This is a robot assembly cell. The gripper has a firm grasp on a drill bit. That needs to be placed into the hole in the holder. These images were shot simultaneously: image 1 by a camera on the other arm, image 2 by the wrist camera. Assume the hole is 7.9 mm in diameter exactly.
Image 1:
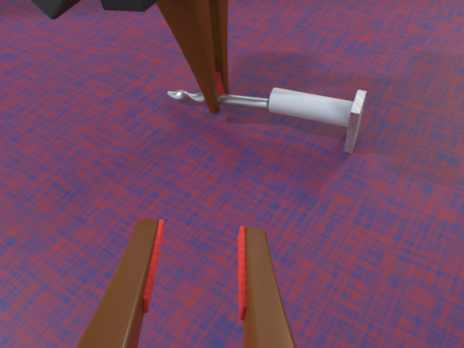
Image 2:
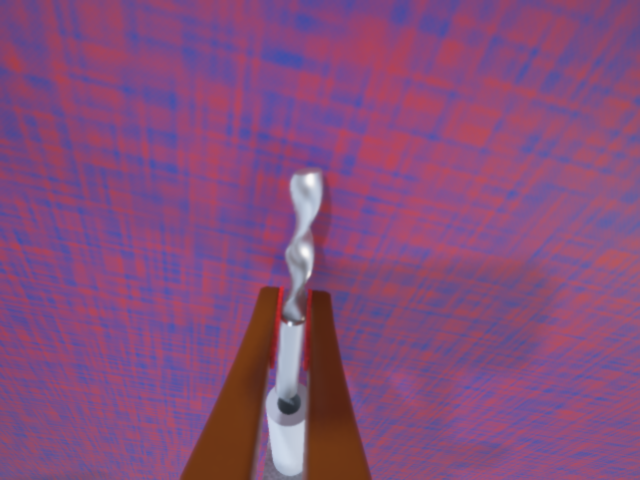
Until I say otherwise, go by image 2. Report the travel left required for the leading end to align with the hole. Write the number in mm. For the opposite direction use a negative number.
-1
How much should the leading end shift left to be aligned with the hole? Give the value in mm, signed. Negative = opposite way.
-1
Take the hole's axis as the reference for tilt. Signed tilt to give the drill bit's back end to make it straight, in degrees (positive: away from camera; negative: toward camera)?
-8°
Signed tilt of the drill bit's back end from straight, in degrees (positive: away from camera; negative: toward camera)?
+8°
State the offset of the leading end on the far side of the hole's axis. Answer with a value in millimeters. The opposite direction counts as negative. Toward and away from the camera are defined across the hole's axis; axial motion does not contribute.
+4
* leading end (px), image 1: (269, 104)
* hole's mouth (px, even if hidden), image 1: (272, 99)
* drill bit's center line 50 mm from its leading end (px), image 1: (202, 97)
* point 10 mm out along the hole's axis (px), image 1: (257, 96)
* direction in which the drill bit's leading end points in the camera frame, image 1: [0.88, 0.18, -0.45]
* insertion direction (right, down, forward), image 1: [0.92, 0.23, -0.30]
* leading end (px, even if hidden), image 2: (285, 390)
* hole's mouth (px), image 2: (289, 402)
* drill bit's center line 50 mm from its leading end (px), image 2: (297, 272)
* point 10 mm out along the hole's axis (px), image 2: (288, 388)
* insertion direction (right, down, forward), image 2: [-0.04, 0.74, 0.67]
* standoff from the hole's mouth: 1 mm
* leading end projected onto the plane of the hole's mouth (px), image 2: (286, 392)
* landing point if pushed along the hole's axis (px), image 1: (271, 105)
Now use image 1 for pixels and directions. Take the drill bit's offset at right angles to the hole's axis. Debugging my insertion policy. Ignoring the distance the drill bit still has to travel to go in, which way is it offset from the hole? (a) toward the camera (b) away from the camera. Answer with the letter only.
b
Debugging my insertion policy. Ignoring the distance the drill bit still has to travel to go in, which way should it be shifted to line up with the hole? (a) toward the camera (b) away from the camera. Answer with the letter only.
a
